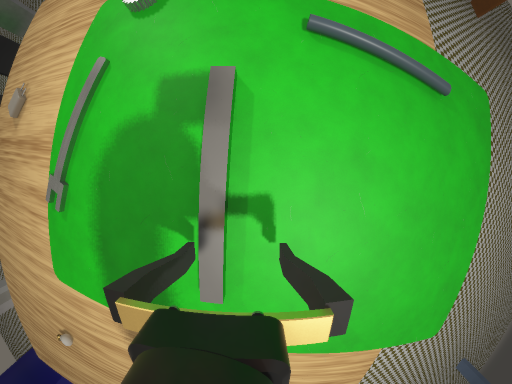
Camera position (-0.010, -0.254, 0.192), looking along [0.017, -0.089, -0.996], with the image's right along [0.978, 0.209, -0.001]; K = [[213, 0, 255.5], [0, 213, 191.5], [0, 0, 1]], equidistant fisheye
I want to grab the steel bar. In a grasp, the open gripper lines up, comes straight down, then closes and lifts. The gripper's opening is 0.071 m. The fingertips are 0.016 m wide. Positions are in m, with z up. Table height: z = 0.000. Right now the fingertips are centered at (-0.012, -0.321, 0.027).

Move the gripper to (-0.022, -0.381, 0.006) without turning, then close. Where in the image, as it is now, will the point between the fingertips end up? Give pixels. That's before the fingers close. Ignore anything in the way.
(218, 294)

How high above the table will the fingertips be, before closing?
0.006 m

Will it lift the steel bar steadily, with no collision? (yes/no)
no

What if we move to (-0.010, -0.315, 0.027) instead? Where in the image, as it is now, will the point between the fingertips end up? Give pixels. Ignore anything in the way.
(241, 245)

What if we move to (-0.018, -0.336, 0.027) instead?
(226, 265)
